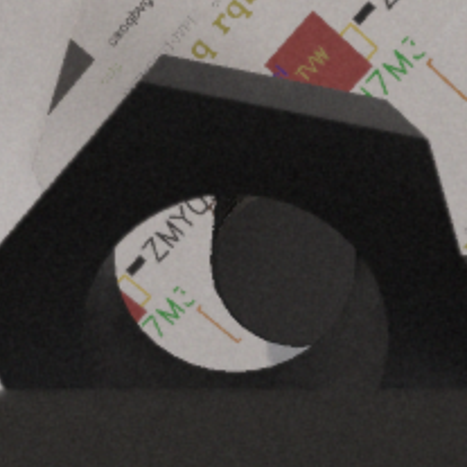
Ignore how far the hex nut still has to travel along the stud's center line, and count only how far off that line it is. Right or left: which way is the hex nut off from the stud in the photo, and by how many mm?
Left, 7.4 mm
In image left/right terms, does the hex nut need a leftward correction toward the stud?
No
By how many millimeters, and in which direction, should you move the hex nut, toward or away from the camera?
9.6 mm away from the camera
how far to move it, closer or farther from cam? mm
farther, 9.6 mm
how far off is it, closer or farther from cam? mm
closer, 9.6 mm
